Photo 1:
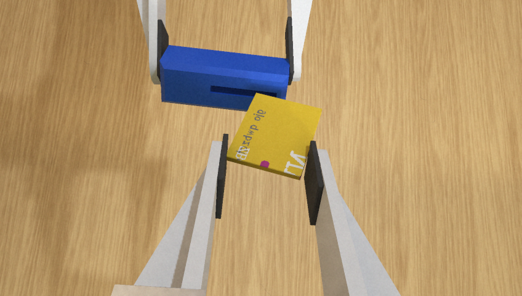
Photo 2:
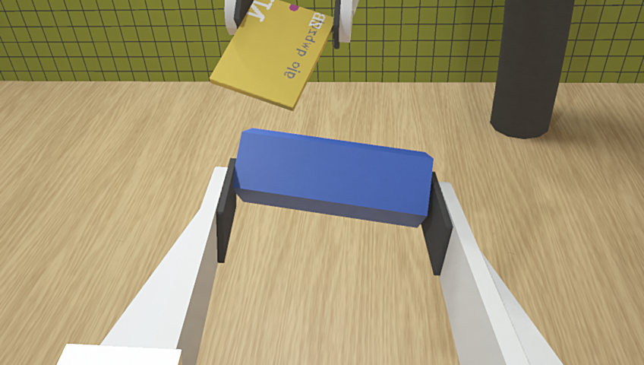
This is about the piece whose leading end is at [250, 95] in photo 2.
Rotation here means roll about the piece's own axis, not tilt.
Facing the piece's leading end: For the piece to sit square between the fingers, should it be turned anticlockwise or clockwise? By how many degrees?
Anticlockwise, 2°

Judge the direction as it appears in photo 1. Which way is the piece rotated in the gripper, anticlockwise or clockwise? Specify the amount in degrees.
Anticlockwise, 2°
